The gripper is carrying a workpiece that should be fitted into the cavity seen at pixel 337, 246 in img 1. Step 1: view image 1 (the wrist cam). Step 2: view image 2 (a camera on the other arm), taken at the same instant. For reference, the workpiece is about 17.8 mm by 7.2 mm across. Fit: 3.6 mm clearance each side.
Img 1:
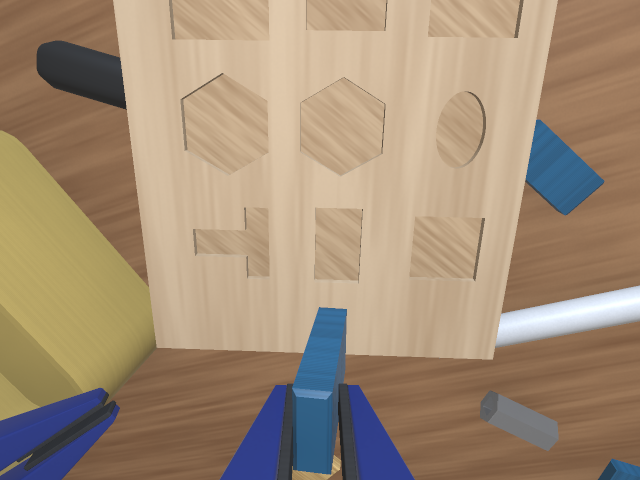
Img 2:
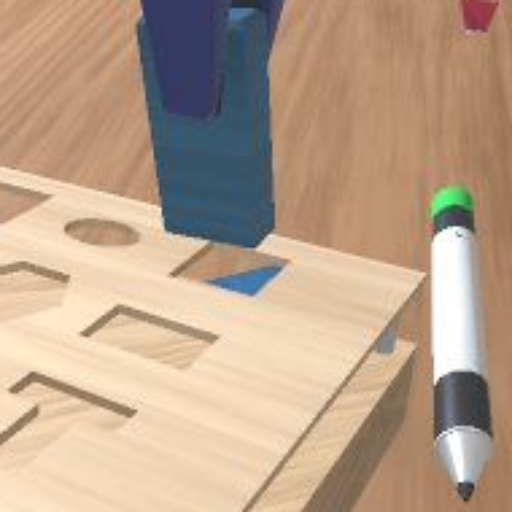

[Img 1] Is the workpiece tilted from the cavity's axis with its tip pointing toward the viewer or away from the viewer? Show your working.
If it were straight, the workpiece would be seen about 32° from end-on
It's seen about 29° from end-on
Its back end leans 32 - 29 = 3° toward the viewer, so its tip points away from the viewer
Answer: Away
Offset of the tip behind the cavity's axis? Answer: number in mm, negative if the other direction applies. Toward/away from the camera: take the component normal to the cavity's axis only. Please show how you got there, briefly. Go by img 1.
Img 1: tip at [332, 337], cavity at [337, 246]
Img 2: tip at [219, 233], cavity at [149, 335]
Let g be the gap along the axis, d the offset away from img 1's camera, and s the offset to the right in img 1
s ≈ -2.0 mm
In img 1 it looks 24.1 mm out along the axis: 0.34 g + 0.94 d + 0.02 s = 24.1
In img 2 it looks 17.1 mm out along the axis: 0.85 g - 0.28 d + 0.45 s = 17.1
Solving: g = 26.5 mm, d = 16.1 mm
Answer: 16.1
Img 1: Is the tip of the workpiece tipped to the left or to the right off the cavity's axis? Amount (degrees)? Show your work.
Tip at [332, 337]
30 mm back along its center line: [316, 413]
If it were straight, that would be at [333, 422]
The difference has a component of 16.6 px to the left
At about 5.13 px/mm, that's 16.6 / 5.13 = 3.2 mm
Its back end leans asin(3.2 / 30) = 6° that way, so its tip points to the right
Answer: 6° right
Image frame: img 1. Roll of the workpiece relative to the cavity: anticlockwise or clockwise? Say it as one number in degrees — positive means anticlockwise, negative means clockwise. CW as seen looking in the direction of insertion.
1
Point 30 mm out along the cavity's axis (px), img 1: [339, 287]
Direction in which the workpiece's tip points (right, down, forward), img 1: [0.14, -0.25, 0.96]
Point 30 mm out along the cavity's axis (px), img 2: [144, 193]
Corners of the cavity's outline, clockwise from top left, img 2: [77, 334], [118, 303], [221, 336], [183, 371]
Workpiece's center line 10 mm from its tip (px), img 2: [214, 180]
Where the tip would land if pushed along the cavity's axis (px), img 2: [216, 361]
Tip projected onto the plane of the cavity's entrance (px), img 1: [332, 292]
